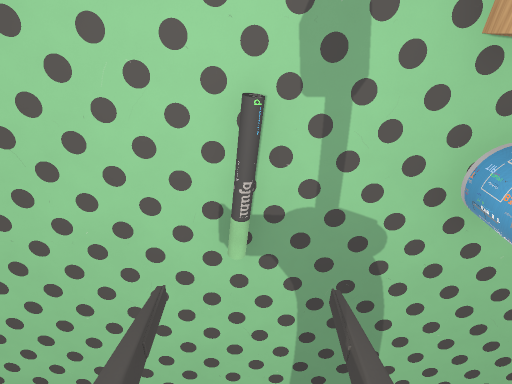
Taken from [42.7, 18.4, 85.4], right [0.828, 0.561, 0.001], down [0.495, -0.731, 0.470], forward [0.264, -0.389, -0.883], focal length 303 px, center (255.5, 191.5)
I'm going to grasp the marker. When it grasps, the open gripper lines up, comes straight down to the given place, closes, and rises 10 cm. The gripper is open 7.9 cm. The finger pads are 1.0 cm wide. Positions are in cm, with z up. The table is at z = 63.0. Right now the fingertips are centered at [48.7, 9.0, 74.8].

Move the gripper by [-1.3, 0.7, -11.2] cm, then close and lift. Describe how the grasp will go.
It's held firmly, and lifts cleanly.
